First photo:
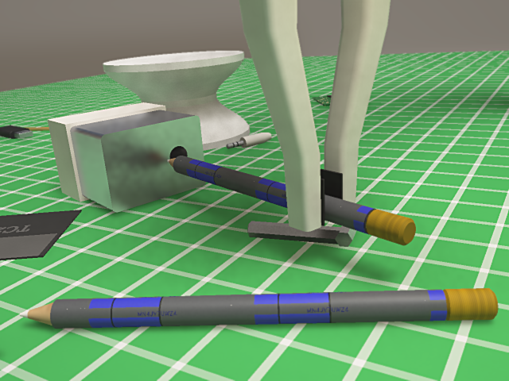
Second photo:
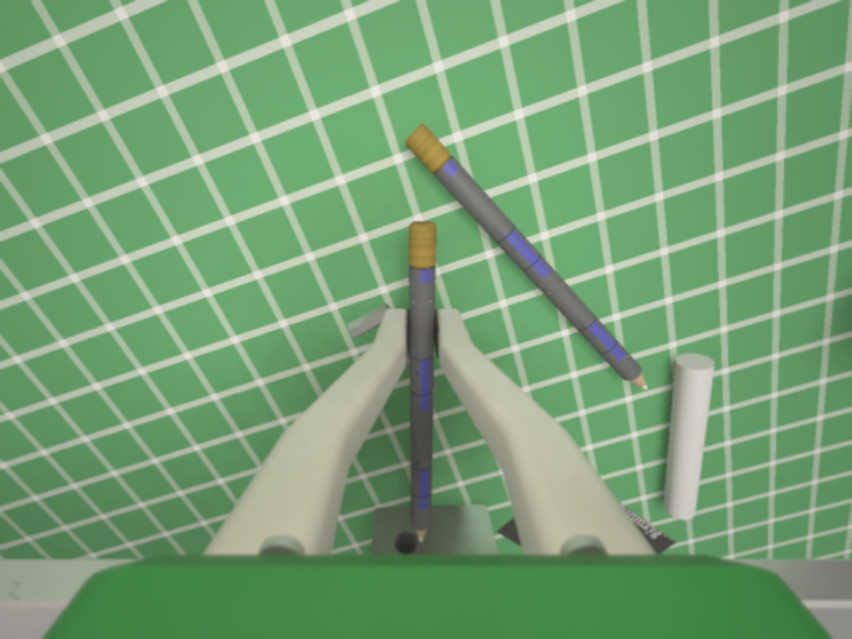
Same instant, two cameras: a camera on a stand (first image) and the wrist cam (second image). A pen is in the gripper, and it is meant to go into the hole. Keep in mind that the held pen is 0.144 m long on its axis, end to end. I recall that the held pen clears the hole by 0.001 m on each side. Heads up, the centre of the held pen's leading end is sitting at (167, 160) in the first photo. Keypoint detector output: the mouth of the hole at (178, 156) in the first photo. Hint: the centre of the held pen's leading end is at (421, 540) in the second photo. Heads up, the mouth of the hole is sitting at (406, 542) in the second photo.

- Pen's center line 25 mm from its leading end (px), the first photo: (195, 168)
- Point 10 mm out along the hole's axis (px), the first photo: (189, 159)
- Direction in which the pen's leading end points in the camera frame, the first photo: [-0.65, -0.20, 0.73]
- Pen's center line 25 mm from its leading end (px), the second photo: (421, 500)
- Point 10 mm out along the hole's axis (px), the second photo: (406, 527)
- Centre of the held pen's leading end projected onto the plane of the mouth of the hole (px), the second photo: (421, 541)
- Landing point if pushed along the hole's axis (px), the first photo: (167, 160)
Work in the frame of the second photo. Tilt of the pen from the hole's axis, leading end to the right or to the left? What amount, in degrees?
0.0°
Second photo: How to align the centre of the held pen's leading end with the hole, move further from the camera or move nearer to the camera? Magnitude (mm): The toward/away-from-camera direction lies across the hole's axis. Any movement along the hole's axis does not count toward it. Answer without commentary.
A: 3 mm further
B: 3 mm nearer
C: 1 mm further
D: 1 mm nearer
D
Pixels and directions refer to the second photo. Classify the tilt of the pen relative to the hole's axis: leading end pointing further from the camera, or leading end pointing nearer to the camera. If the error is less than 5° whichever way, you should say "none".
none
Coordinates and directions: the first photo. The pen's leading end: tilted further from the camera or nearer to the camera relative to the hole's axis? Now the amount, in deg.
Nearer, 0.1°
